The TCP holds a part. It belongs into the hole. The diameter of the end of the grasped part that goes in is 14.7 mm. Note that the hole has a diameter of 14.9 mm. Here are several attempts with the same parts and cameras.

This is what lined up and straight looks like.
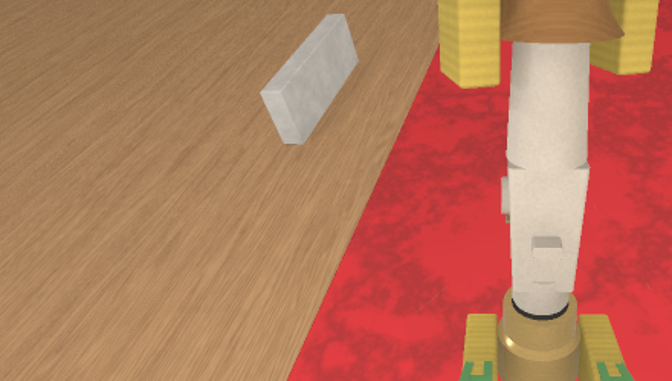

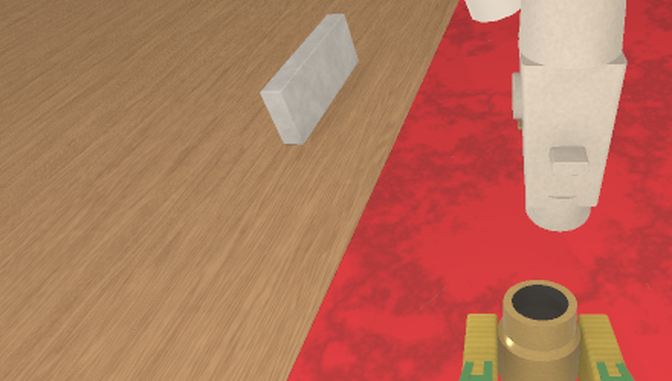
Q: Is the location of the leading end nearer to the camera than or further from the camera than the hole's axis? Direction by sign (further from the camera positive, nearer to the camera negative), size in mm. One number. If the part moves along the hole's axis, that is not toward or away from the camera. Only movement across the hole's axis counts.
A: -6.0
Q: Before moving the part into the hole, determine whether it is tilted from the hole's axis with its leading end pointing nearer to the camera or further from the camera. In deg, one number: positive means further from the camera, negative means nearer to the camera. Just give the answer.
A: 15
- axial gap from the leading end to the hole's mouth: 30.4 mm

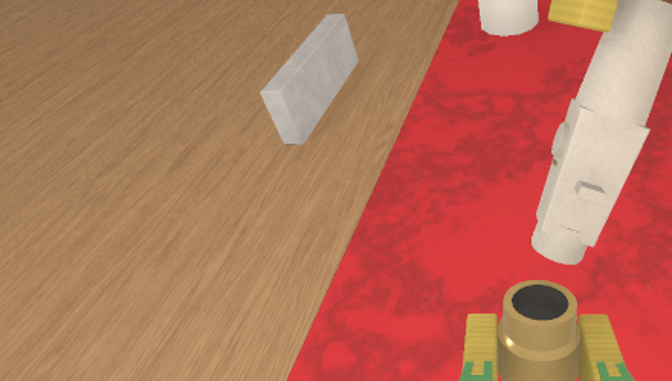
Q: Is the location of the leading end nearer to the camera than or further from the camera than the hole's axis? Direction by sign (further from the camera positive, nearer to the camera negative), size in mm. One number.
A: 10.3
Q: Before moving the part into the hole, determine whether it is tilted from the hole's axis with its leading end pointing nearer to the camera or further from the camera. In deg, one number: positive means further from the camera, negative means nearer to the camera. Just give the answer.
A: -9
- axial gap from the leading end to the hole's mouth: 9.4 mm

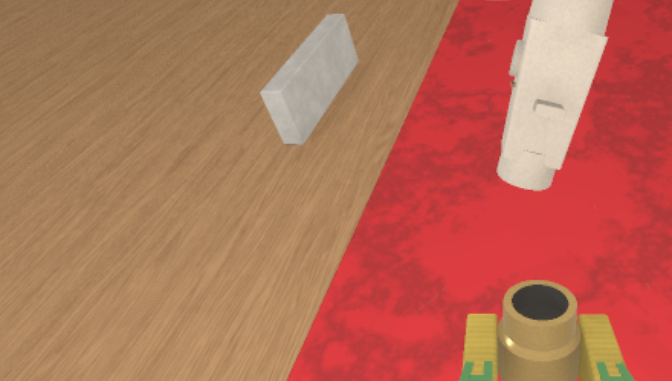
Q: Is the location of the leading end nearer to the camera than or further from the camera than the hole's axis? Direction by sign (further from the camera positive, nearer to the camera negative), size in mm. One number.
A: 11.6
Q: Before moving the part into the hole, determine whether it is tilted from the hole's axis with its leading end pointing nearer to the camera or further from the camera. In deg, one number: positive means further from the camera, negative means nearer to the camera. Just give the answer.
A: -4
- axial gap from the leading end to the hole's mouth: 30.0 mm

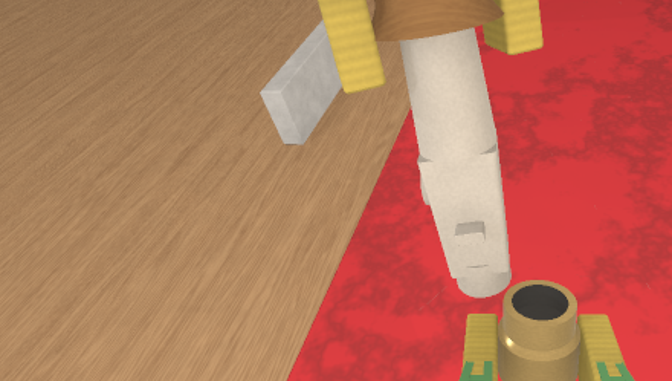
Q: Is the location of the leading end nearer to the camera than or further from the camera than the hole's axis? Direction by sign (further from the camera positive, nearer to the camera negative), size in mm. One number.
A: 3.6
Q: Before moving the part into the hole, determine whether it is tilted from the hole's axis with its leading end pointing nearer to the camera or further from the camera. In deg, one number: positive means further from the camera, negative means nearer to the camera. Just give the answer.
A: 3
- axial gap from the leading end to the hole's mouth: 3.7 mm

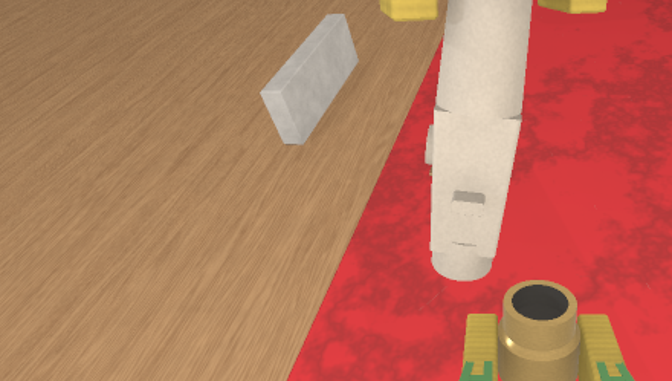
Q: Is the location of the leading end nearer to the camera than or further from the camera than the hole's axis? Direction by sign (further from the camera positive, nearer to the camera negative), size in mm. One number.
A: -5.4
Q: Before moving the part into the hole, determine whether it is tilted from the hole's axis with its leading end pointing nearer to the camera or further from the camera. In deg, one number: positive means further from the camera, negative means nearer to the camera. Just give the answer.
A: -1
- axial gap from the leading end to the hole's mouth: 14.8 mm

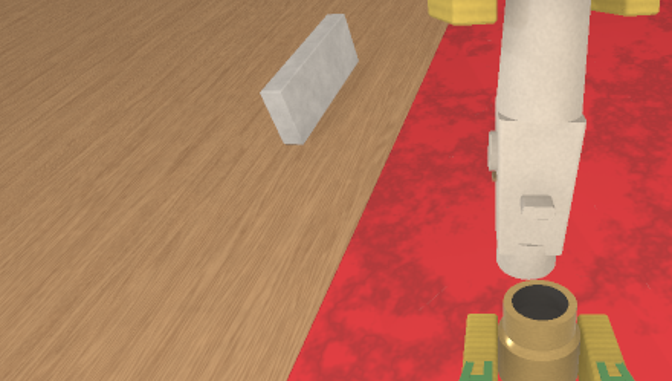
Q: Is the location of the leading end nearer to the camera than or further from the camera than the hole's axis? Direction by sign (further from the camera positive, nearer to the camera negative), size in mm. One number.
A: -2.9
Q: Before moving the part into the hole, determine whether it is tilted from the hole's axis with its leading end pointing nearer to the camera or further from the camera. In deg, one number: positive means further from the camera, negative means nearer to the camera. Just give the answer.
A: 3
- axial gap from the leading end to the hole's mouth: 13.9 mm
